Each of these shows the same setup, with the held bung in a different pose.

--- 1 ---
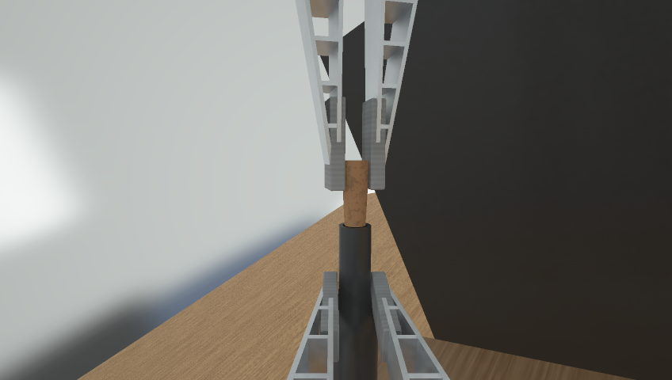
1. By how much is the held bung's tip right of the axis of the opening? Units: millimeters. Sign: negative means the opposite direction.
0.0

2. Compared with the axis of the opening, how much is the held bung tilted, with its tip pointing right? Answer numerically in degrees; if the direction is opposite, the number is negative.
0.0

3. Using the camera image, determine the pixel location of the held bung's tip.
[355, 224]

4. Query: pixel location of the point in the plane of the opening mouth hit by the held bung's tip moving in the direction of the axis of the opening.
[355, 225]

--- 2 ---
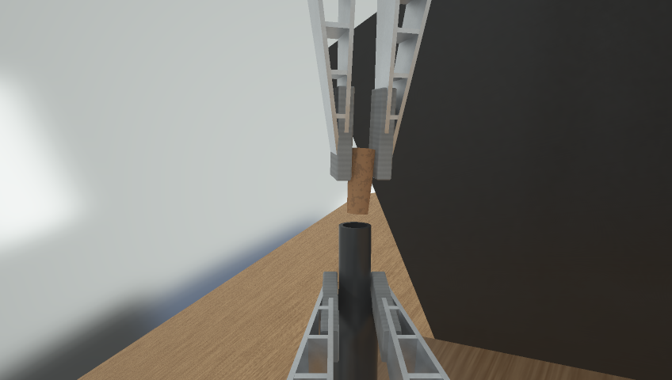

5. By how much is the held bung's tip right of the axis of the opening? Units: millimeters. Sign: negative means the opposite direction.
1.1

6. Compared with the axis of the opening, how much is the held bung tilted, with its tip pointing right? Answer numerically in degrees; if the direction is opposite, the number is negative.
-4.0

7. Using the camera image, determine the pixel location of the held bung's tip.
[357, 213]

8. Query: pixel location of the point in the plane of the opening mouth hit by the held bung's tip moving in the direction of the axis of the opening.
[357, 224]

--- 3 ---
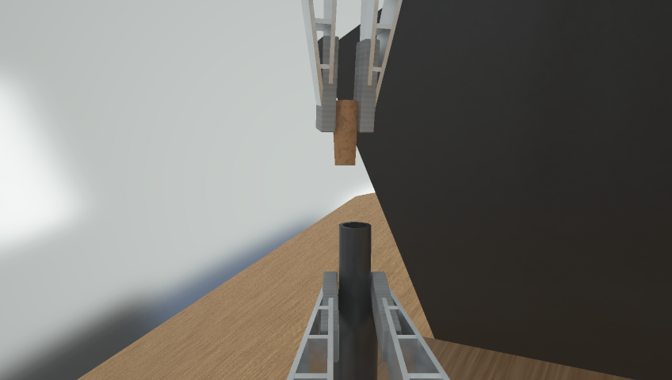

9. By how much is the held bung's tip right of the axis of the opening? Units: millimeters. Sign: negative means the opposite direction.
-5.1

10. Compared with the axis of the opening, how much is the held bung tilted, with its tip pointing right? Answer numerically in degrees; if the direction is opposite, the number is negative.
0.0

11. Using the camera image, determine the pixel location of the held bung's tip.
[345, 165]

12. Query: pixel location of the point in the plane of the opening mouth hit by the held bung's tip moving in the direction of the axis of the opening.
[344, 221]

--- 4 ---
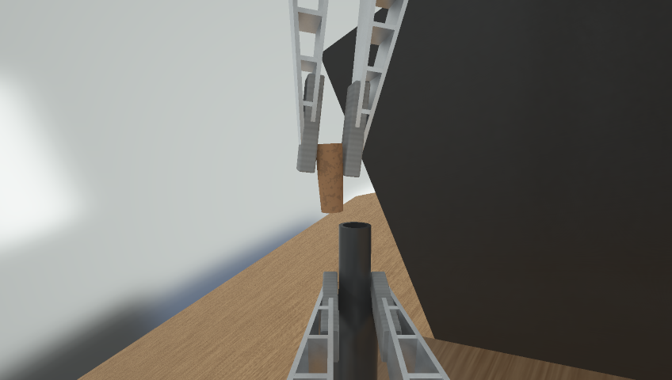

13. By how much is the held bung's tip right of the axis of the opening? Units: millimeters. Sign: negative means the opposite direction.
-11.0

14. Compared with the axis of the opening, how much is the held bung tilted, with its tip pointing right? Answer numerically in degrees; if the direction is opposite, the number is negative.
2.9

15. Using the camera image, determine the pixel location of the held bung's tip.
[332, 211]

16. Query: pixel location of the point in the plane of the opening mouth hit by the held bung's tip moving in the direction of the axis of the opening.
[332, 227]

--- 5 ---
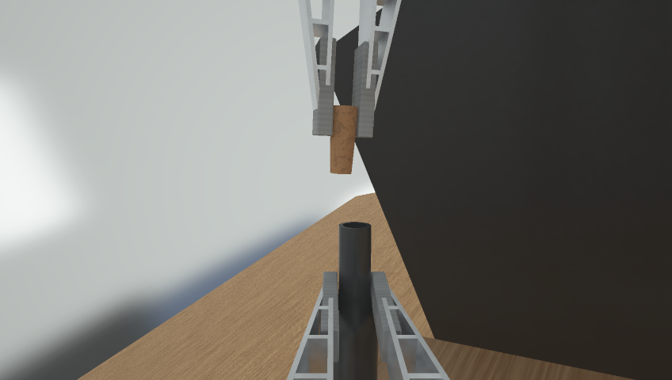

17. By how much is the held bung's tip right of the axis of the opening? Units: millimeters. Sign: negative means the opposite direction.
-7.0

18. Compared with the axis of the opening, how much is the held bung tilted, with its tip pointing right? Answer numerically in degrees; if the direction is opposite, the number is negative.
-2.9

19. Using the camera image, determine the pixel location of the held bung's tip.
[340, 173]

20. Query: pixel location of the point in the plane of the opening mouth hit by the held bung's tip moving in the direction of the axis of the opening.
[340, 224]

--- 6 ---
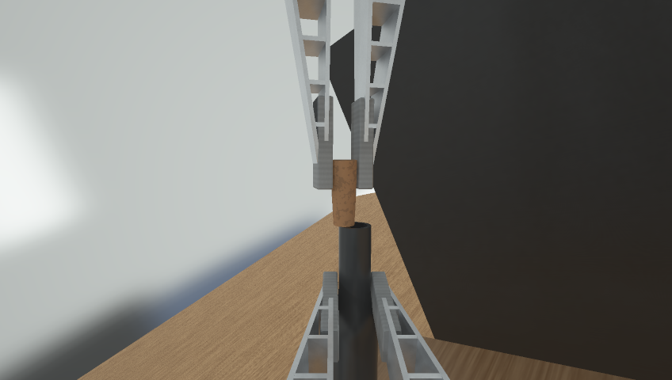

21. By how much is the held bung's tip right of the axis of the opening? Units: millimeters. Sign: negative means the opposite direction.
-5.4

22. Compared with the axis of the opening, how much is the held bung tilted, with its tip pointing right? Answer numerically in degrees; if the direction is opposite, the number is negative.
0.2

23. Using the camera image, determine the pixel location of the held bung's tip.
[343, 224]

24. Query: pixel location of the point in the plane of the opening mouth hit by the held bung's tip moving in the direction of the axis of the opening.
[343, 225]

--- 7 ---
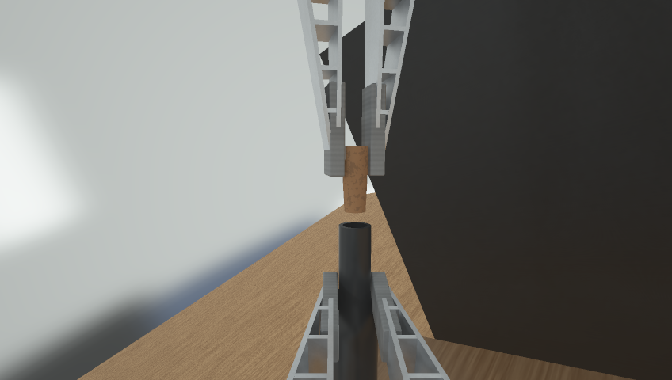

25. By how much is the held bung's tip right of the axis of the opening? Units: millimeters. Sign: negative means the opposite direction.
-0.1

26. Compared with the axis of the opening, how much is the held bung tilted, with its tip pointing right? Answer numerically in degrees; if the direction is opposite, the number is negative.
0.3

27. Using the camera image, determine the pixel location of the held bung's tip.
[354, 211]

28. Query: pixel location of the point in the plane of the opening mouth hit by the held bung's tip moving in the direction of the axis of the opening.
[354, 225]

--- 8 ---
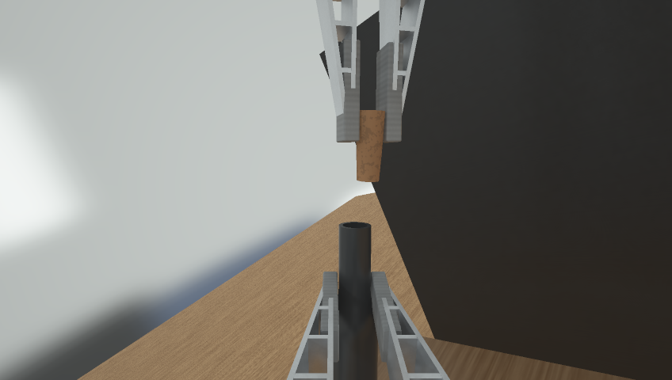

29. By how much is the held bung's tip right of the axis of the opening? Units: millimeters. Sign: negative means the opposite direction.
5.9

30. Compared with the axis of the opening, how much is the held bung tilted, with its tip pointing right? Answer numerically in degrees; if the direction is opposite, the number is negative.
-1.9

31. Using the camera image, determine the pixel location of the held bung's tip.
[367, 180]

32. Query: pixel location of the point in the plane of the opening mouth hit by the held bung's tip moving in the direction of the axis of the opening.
[367, 228]
